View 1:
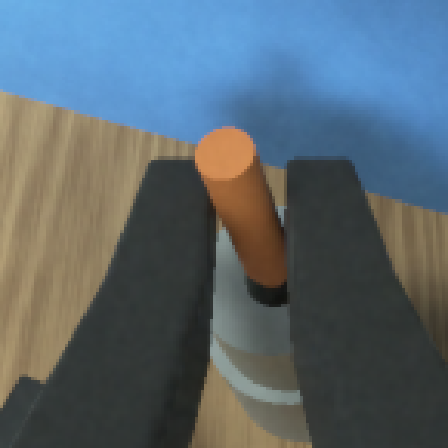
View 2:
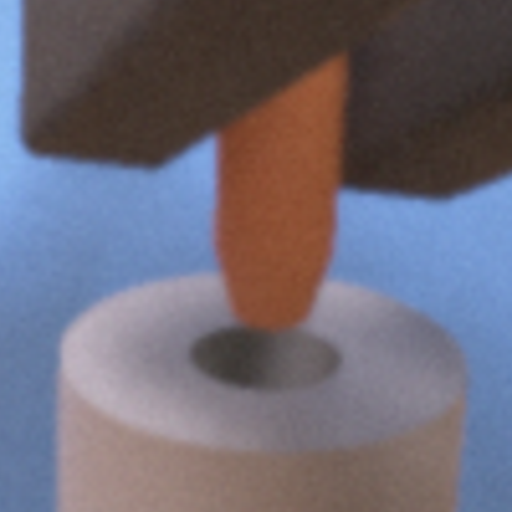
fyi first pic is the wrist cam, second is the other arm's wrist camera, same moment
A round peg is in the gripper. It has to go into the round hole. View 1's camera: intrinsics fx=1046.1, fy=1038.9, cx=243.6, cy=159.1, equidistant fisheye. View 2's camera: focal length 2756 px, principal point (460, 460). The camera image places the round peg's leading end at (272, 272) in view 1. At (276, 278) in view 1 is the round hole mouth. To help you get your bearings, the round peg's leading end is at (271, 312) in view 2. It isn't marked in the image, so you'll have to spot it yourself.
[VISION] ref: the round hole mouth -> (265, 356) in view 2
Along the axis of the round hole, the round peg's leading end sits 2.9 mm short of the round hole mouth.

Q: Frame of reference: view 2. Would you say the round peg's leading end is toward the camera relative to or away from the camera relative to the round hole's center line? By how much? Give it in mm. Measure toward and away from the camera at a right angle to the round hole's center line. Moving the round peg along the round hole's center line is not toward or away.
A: Toward, 0.6 mm
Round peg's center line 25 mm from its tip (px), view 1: (233, 176)
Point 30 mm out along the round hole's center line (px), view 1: (230, 161)
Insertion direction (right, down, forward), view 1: [0.19, 0.52, 0.83]
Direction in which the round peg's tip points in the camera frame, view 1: [0.19, 0.52, 0.83]
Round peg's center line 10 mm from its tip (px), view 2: (279, 137)
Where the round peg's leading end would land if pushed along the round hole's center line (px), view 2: (268, 361)
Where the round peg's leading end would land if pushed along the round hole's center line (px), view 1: (276, 282)
